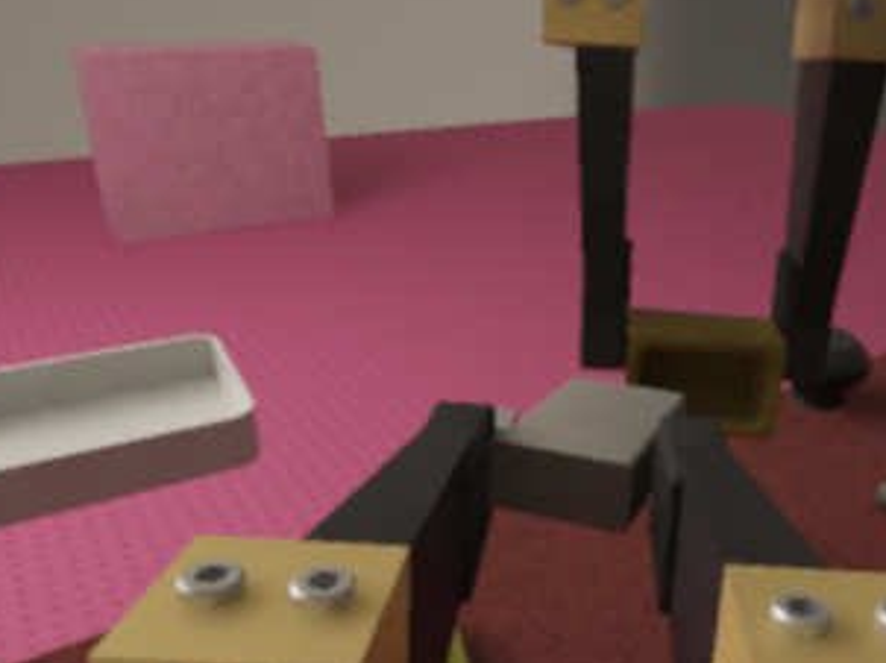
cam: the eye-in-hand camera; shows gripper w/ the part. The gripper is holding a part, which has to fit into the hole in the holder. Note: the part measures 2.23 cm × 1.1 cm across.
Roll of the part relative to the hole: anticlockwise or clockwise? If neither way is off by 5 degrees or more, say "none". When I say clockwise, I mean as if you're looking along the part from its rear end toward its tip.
none

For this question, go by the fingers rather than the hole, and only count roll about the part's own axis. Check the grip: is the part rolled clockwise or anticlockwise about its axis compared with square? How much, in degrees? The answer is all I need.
0 degrees

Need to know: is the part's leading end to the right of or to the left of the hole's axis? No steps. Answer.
left

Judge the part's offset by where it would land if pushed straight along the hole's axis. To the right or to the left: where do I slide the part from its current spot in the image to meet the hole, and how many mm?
To the right, 14.8 mm

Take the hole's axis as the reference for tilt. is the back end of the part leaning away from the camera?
no

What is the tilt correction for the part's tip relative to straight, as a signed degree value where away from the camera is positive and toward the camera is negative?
-3°

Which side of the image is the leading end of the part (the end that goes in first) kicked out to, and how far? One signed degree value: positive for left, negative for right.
-15°
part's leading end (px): (626, 413)
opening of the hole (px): (702, 387)
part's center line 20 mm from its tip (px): (592, 449)
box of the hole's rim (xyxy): [636, 348, 770, 426]
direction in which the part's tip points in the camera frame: [0.29, -0.23, 0.93]
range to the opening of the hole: 17.6 cm
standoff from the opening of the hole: 13.5 mm
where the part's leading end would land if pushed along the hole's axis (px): (628, 390)
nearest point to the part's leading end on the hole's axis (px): (706, 410)
